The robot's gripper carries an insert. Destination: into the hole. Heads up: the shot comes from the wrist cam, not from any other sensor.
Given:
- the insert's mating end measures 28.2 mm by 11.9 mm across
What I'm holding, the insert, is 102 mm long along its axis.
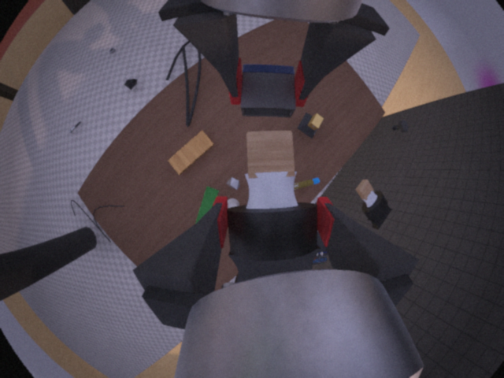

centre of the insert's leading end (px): [268, 133]
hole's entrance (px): [267, 112]
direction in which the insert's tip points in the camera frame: [-0.05, -1.00, -0.02]
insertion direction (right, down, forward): [0.02, -1.00, -0.05]
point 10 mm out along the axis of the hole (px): [267, 126]
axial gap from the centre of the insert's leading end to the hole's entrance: 16.4 mm
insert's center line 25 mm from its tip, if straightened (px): [268, 171]
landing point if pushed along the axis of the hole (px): [269, 109]
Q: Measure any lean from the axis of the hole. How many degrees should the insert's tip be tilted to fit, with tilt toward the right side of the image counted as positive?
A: 4°
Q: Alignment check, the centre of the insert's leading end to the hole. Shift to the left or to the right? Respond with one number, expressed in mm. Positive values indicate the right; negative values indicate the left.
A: -1.0
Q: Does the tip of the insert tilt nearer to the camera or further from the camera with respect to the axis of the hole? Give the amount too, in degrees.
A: 2 degrees further
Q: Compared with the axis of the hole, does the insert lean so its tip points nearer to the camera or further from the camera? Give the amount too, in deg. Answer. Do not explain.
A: 2 degrees further
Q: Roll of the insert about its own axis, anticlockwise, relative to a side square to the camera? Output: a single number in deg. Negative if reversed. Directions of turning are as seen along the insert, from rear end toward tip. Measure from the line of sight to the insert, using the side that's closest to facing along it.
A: -5
